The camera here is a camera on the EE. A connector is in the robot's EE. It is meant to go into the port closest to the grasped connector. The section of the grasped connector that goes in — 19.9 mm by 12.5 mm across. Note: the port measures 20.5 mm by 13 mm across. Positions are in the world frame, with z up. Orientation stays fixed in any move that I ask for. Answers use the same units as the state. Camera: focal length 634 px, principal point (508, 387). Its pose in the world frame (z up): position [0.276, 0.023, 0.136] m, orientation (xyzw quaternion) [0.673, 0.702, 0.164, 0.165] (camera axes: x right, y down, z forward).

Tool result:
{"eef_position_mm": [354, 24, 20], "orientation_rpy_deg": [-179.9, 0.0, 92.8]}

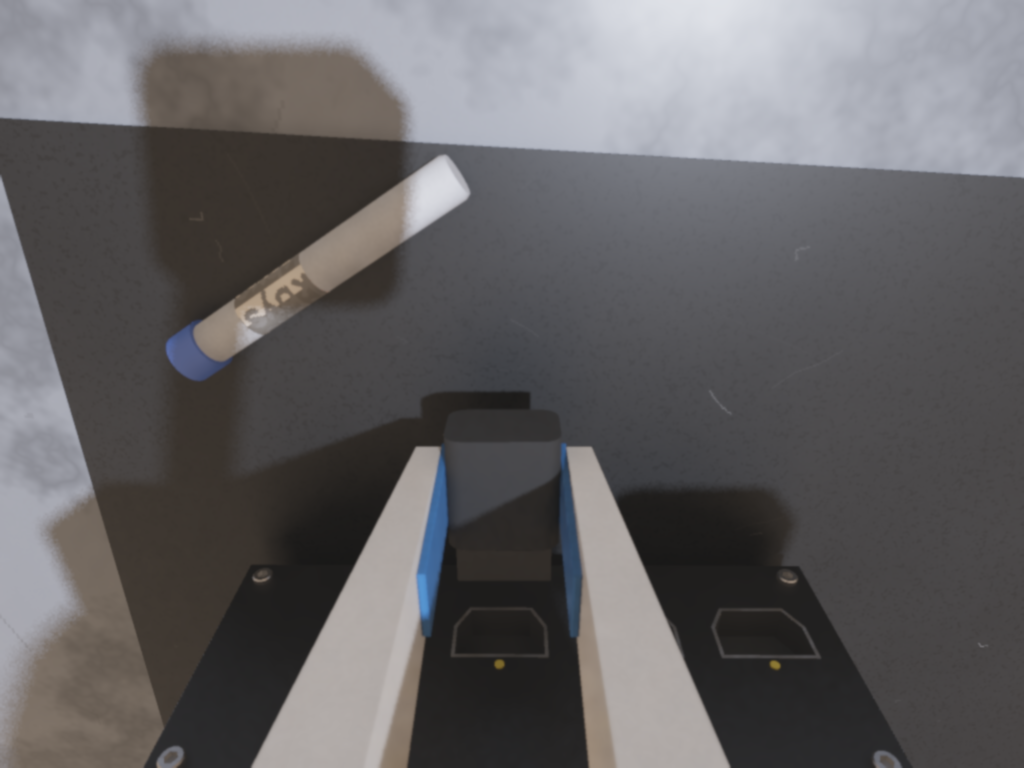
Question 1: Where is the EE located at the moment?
[354, 24, 20]
